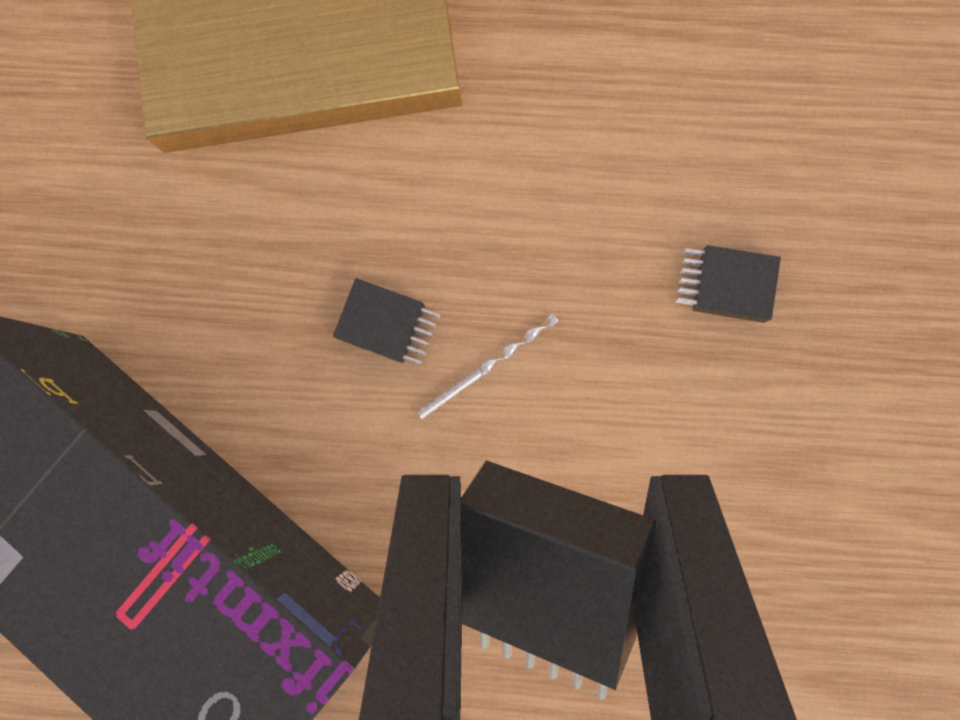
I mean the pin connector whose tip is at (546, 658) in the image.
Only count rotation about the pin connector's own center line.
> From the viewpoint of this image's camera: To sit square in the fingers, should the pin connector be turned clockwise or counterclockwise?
counterclockwise
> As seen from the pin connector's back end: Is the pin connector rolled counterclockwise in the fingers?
no
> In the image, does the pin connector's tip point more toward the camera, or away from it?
away
